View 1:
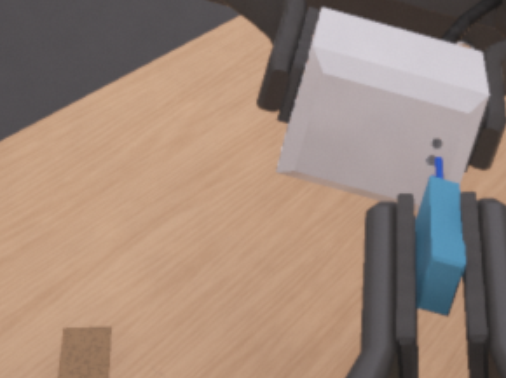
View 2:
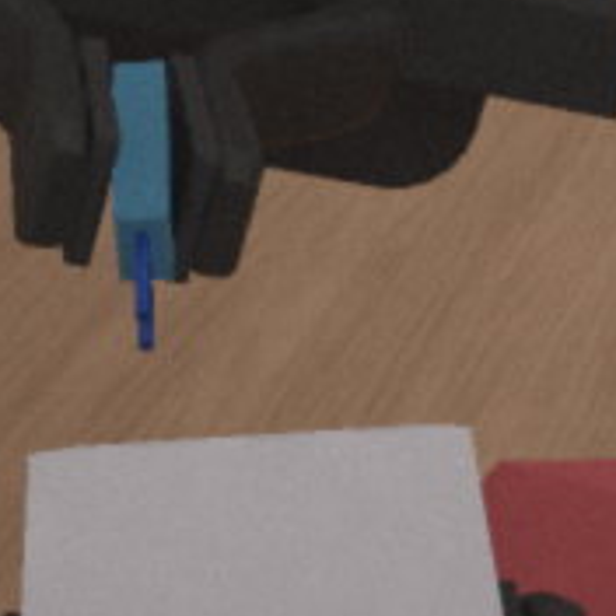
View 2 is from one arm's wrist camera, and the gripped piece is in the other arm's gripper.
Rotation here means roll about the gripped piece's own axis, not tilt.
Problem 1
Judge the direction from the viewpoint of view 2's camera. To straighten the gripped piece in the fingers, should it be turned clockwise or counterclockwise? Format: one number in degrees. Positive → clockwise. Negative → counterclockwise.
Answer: 19
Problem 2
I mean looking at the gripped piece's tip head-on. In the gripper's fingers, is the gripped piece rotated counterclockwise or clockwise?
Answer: counterclockwise
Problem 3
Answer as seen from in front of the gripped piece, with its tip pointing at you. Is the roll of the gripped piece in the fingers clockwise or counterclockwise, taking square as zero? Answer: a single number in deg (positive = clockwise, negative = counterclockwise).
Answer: -19
